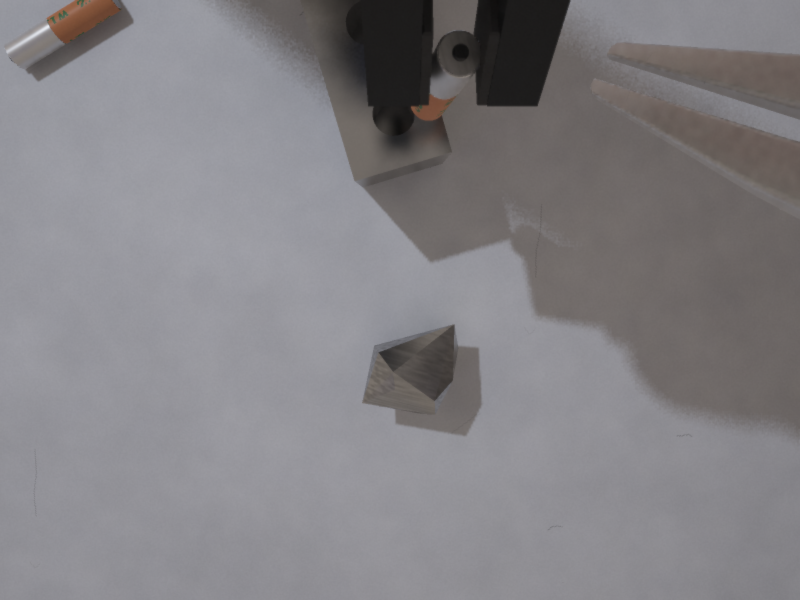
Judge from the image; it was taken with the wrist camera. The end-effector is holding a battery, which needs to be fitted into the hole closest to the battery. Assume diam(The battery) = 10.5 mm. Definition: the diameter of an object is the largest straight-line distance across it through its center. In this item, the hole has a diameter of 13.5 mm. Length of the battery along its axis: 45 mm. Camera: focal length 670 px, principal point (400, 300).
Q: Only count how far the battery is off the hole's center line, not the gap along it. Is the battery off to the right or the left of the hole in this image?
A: The right

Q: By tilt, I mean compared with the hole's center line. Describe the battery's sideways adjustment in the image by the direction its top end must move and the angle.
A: Left, 6.7°

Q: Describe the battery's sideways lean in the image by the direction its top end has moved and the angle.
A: Right, 6.7°

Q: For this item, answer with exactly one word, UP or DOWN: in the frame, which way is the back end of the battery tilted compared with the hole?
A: UP
